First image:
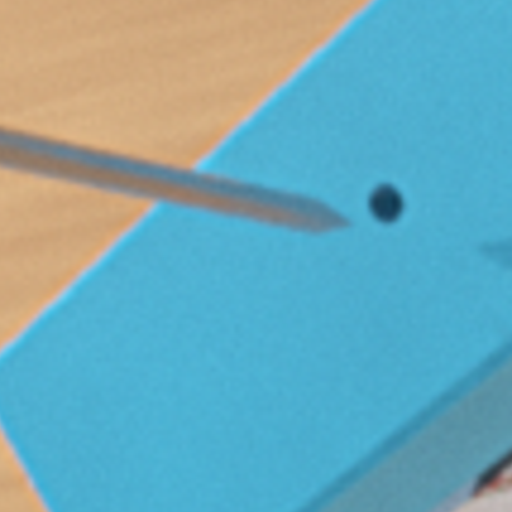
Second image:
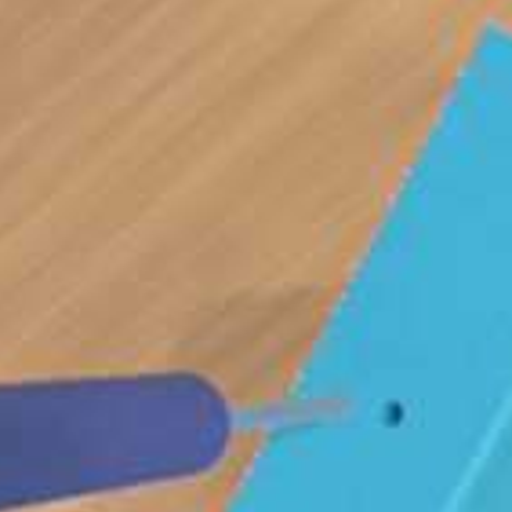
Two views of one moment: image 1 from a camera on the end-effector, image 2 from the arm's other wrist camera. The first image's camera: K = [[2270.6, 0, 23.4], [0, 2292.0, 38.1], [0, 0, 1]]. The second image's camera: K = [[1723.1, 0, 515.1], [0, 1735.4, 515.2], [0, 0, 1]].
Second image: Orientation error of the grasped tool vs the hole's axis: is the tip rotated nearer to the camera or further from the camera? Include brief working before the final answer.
Tip at [353, 402]
50 mm back along its center line: [134, 429]
If it were straight, that would be at [19, 353]
The difference has a component of 108.3 px nearer to the camera
At about 8.8 px/mm, that's 108.3 / 8.8 = 12.3 mm
Its back end leans asin(12.3 / 50) = 14° that way, so its tip points further from the camera
Answer: further
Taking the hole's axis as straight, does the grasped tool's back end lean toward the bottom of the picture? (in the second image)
yes
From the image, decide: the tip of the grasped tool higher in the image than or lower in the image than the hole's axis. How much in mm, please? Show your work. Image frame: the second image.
Tip at [353, 402], hole at [391, 414]
Gap along the axis ≈ 6.2 mm
Pushed straight in, it lands at [385, 406]
Its miss has a component of 6.2 px toward the top of the picture
Scale that way ≈ 8.84 px/mm
Offset = 6.2 / 8.84 = 0.7 mm
Answer: 0.7 mm higher
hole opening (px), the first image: [385, 203]
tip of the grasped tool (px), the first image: [350, 224]
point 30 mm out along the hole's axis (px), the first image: [149, 230]
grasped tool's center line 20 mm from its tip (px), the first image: [153, 180]
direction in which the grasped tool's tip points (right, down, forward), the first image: [0.74, 0.20, 0.64]
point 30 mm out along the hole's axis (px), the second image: [223, 390]
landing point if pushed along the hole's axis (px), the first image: [393, 219]
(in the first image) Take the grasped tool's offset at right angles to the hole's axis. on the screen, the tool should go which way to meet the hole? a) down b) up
b
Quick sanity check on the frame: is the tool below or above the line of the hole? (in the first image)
Below
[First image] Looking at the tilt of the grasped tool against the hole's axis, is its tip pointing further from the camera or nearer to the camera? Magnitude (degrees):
9° nearer
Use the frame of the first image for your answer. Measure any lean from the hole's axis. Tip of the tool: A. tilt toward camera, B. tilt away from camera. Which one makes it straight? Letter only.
B
